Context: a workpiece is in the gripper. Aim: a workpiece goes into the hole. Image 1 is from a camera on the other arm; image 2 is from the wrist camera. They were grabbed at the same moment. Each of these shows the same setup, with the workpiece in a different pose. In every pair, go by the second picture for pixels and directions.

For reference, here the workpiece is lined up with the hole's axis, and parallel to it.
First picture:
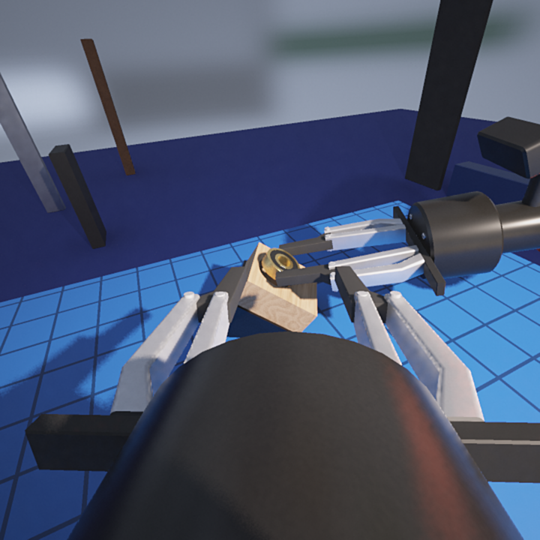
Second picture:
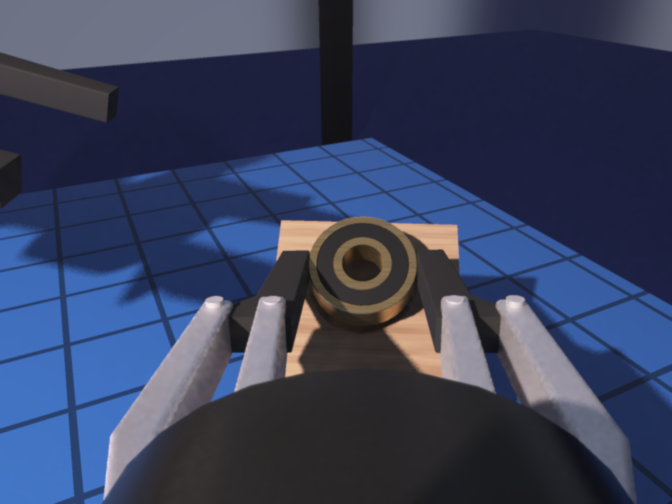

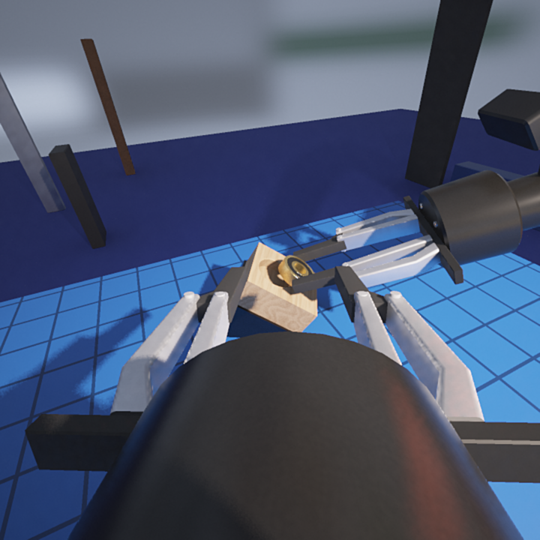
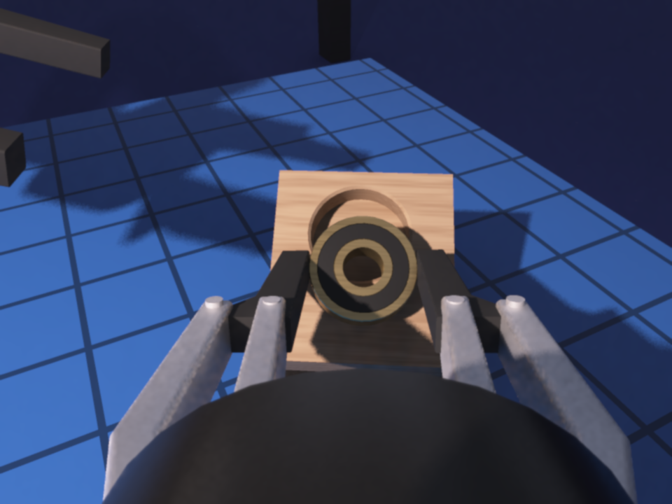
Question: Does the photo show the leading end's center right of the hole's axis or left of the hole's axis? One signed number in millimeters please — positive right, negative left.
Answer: +0.6
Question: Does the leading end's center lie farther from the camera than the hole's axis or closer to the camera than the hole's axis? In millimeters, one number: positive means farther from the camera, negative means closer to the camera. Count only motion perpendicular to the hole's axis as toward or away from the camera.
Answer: -17.6
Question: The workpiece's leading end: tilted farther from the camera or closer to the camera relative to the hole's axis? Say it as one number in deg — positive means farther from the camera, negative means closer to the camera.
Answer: +3
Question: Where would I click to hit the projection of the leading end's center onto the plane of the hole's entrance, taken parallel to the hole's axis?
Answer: [362, 278]

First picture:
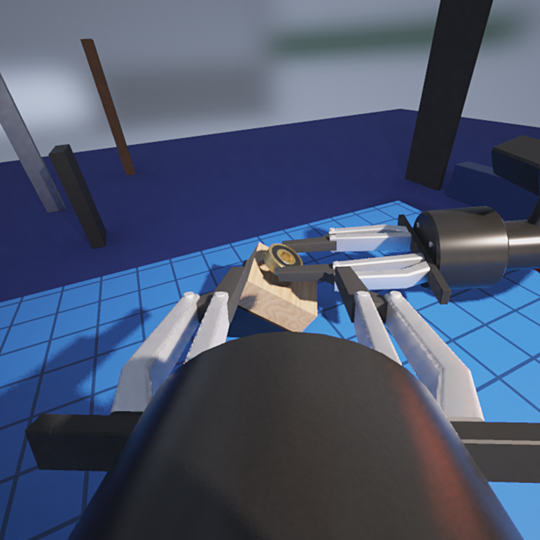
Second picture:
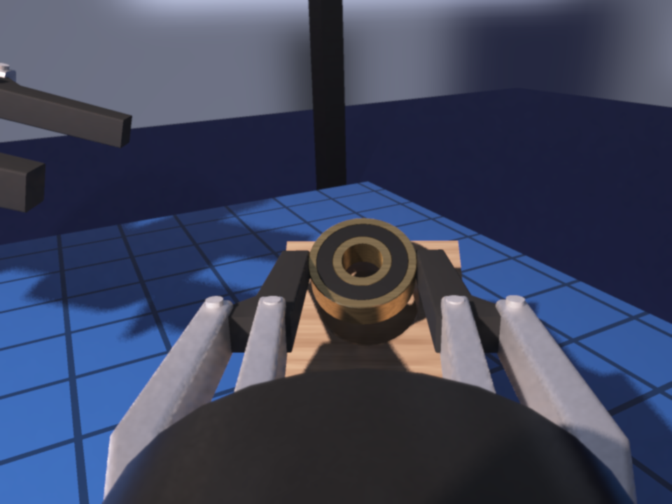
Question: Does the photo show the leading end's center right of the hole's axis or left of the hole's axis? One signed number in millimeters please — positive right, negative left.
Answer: -1.9
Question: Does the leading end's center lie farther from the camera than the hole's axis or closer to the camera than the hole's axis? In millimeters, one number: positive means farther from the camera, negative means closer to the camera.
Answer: +1.3
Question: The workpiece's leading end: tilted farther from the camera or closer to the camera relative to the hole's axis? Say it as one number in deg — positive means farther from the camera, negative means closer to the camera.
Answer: -1
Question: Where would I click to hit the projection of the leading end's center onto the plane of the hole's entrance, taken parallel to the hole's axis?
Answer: [363, 293]

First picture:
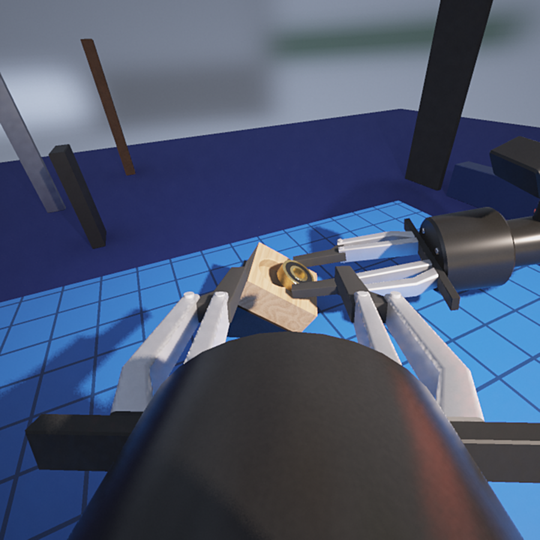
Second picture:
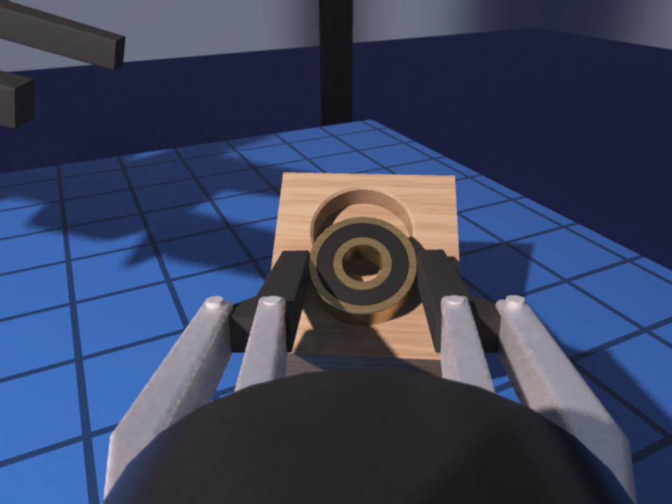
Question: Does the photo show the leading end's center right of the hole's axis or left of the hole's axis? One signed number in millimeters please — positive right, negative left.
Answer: -0.1
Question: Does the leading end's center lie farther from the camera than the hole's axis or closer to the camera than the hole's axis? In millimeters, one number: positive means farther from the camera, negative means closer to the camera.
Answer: -19.5
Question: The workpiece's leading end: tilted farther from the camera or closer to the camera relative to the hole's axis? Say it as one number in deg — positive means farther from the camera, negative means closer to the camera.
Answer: 0
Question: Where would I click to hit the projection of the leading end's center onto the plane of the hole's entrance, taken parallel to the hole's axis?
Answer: [362, 277]

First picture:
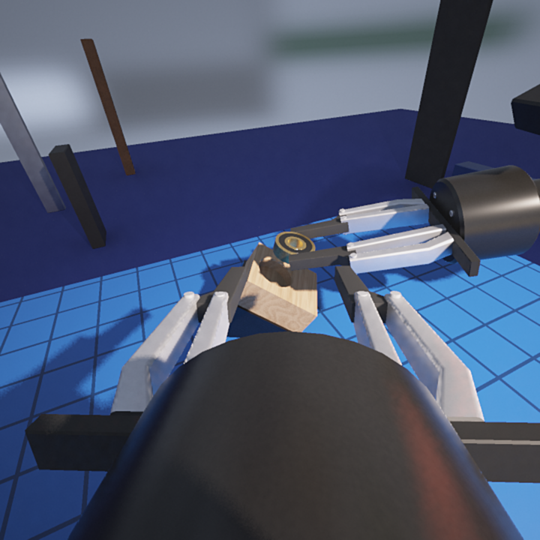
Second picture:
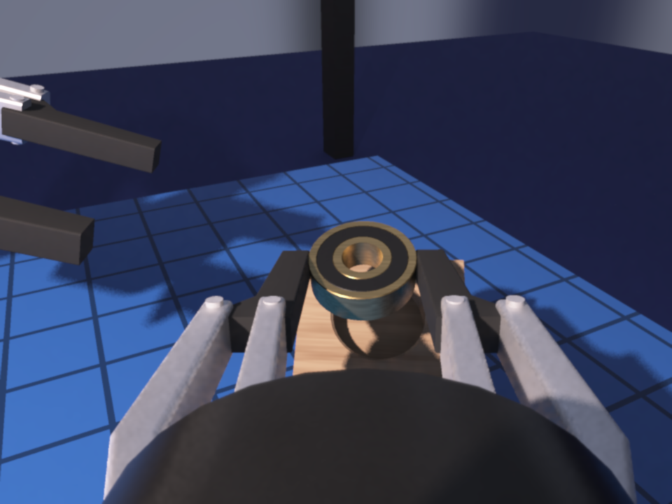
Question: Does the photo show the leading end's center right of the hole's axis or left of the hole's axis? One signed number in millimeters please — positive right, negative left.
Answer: -6.3
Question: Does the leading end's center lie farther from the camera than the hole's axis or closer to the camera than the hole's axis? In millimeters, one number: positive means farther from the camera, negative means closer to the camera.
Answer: +0.2
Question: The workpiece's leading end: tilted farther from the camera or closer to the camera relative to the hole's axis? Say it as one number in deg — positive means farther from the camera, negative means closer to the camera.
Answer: -17
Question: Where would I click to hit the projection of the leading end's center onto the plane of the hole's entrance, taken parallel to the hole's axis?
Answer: [363, 312]
